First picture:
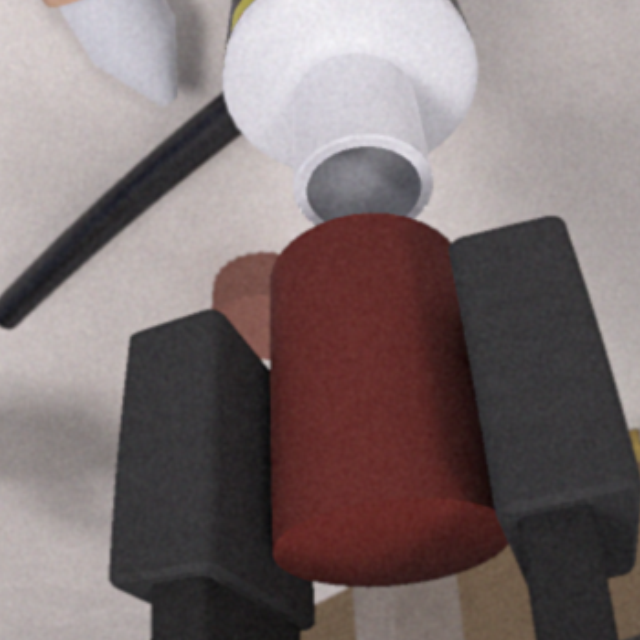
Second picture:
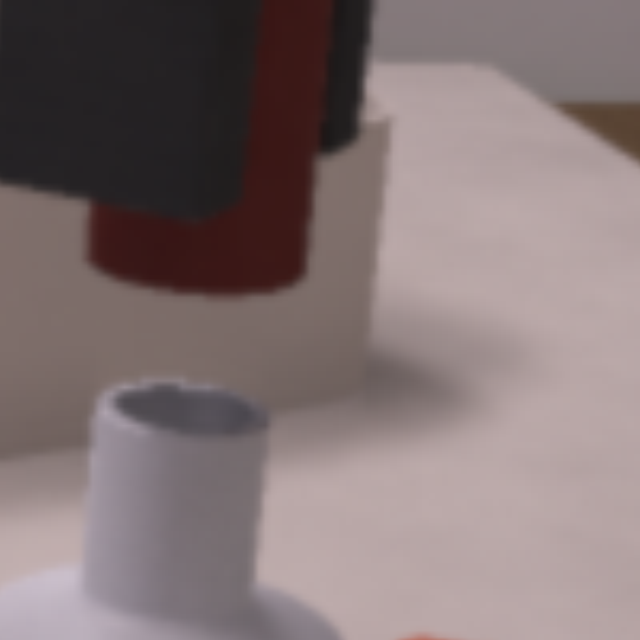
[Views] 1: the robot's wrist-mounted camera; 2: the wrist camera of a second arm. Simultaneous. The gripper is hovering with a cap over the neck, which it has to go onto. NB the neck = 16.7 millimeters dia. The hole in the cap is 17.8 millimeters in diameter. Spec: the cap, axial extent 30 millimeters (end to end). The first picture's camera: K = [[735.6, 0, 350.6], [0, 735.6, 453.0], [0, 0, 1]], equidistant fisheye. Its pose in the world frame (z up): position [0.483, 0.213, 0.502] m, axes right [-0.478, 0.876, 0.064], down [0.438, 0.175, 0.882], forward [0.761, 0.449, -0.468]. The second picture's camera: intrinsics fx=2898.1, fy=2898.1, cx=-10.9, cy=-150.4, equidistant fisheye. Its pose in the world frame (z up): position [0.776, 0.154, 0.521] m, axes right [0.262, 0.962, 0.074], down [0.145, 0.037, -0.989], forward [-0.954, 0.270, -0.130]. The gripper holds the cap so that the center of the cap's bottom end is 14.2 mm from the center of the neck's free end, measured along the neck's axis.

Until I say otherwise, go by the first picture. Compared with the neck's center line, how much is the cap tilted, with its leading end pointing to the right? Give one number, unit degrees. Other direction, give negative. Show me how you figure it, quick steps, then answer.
Leading end at (366,281)
30 mm back along its center line: (393,546)
If it were straight, that would be at (392,547)
The difference has a component of 1.2 px to the right
At about 11.63 px/mm, that's 1.2 / 11.63 = 0.1 mm
Its rear end leans asin(0.1 / 30) = 0° that way
=> 0
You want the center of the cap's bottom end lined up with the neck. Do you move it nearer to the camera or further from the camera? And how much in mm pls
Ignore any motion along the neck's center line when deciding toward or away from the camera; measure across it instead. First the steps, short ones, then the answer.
The first picture: leading end at (366,281), neck at (364,190)
The second picture: leading end at (195,266), neck at (184,407)
Let g be the gap along the axis, d the offset away from the first picture's camera, and s the offset to the right in the first picture
s ≈ -0.8 mm
In the first picture it looks 9.7 mm out along the axis: 0.67 g + 0.75 d + 0.01 s = 9.7
In the second picture it looks 13.2 mm out along the axis: 0.95 g - 0.18 d + 0.25 s = 13.2
Solving: g = 14.2 mm, d = 0.3 mm
=> nearer, 0.3 mm
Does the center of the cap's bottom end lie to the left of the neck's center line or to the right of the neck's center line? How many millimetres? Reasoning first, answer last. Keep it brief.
Leading end at (366,281), neck at (364,190)
Gap along the axis ≈ 14.2 mm
Pushed straight on, it lands at (357,193)
Its miss has a component of 7.0 px to the left
Scale that way ≈ 8.44 px/mm
Offset = 7.0 / 8.44 = 0.8 mm
=> left, 0.8 mm
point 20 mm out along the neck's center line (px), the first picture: (378,321)
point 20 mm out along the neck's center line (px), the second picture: (203,203)
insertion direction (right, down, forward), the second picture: [-0.07, 0.99, 0.13]
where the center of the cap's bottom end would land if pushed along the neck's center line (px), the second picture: (181,410)
